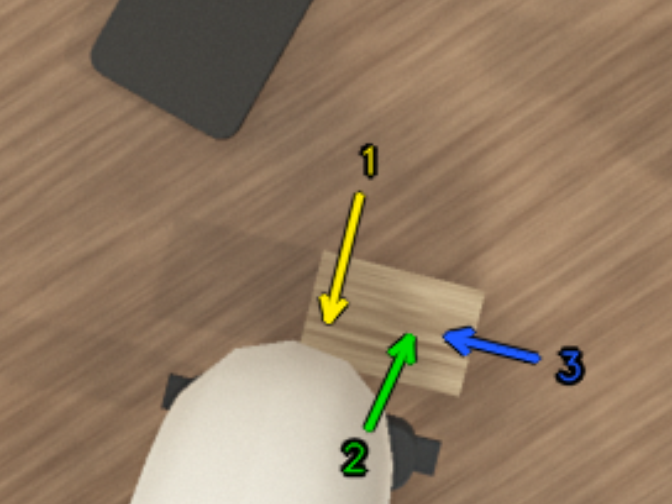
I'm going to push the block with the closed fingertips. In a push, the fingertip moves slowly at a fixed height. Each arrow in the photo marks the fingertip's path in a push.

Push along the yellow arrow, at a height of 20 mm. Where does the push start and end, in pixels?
From (359, 195) to (328, 319)

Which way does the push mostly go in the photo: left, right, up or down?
down

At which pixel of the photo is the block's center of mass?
(391, 322)

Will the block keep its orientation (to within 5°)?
No
